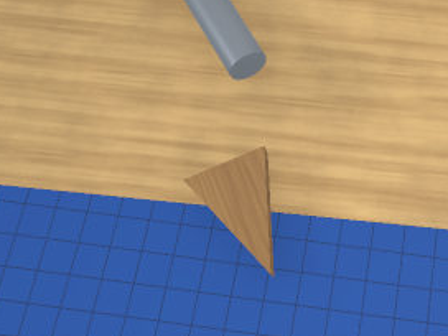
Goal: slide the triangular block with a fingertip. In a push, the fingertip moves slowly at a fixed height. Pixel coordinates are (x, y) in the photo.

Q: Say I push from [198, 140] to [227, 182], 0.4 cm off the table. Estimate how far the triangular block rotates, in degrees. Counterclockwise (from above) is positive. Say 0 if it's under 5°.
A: 0
